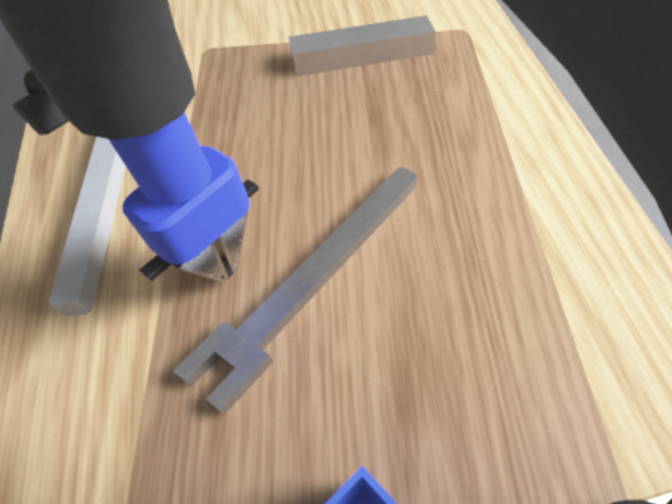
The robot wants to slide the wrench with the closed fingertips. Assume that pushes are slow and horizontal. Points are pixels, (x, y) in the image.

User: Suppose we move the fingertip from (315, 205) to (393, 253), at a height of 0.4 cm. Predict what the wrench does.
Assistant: It slides, and turns clockwise by about 25° (seen from above).
